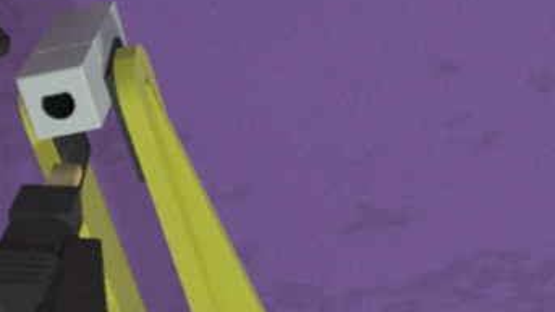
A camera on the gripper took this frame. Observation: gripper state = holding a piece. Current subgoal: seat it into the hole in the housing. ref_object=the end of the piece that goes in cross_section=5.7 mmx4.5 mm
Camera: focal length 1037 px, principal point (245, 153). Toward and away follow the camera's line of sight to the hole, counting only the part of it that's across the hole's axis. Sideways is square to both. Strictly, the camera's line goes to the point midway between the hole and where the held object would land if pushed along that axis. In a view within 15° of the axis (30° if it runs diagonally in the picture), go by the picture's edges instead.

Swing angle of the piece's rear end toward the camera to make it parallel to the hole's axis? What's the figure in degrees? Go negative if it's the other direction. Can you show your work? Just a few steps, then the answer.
If it were straight, the piece would be seen about 30° from end-on
It's seen about 30° from end-on
Its rear end leans 30 - 30 = 0°
Final answer: 0

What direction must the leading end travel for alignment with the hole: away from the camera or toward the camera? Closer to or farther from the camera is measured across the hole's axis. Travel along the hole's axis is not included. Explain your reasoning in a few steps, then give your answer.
Leading end at (66, 171), hole at (58, 104)
Gap along the axis ≈ 18.9 mm
Pushed straight in, it lands at (84, 129)
Its miss has a component of 11.6 px away from the camera
Scale that way ≈ 4.39 px/mm
Offset = 11.6 / 4.39 = 2.6 mm
Final answer: toward

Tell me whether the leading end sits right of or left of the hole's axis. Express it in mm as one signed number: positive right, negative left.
6.9
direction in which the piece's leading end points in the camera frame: [0.04, -0.44, 0.90]
